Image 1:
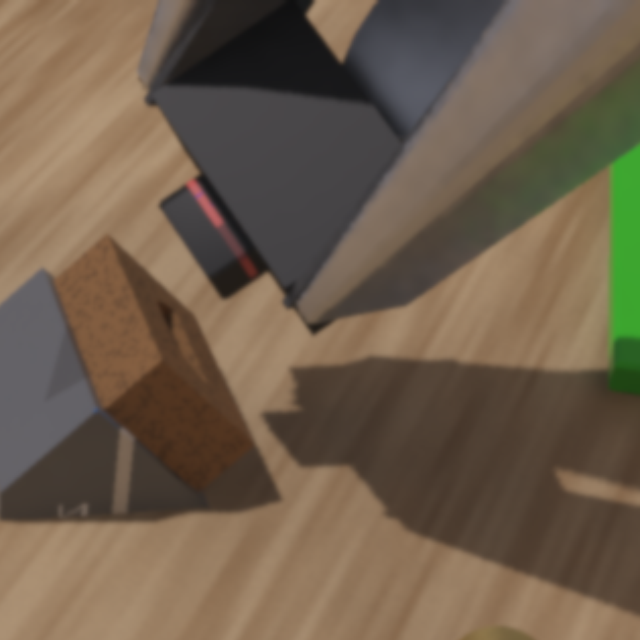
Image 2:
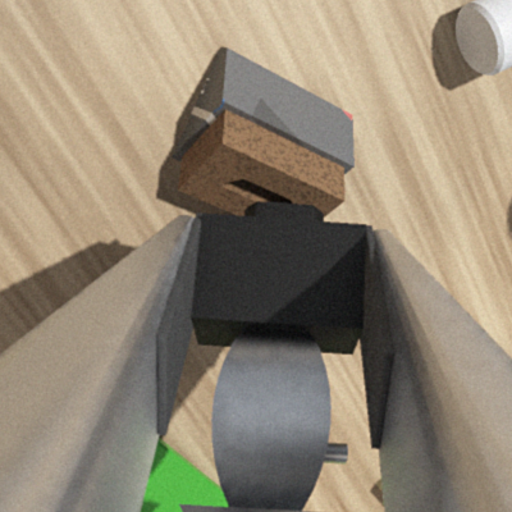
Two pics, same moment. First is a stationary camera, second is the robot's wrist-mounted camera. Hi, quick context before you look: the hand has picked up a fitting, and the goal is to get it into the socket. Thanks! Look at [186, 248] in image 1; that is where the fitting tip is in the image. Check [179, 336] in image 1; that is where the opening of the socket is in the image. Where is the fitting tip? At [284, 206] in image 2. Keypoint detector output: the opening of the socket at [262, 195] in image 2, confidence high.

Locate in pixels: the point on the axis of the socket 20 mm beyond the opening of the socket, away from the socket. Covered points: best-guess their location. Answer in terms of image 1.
[314, 220]
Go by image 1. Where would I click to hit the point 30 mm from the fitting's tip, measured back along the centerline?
[415, 92]
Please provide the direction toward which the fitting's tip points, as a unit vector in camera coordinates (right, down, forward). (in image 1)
[-0.83, 0.56, 0.06]
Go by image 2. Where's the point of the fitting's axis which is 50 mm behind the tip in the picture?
[266, 491]
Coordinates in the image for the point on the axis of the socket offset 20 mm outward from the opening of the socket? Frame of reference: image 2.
[258, 283]
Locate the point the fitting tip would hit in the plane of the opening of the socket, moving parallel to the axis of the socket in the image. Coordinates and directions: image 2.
[285, 172]
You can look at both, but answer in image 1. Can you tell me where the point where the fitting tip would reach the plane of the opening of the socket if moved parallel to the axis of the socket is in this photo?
[133, 294]
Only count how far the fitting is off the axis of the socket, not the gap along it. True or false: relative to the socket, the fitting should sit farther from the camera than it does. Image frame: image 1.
True
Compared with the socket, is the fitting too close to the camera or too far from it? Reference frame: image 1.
Too close
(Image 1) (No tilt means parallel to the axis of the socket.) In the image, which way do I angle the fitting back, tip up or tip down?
Tip down
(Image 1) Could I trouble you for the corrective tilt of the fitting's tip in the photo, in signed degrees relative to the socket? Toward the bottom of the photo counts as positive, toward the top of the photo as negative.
+6.4°
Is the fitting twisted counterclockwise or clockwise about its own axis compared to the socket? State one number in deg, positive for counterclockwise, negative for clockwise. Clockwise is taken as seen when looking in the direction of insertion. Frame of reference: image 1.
32.5
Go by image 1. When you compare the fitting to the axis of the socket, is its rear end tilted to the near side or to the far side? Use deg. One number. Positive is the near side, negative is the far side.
-9.6
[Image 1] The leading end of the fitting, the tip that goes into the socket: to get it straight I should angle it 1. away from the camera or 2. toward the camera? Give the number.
1
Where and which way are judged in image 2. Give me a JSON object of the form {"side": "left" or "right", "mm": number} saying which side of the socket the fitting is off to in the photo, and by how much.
{"side": "right", "mm": 4.3}
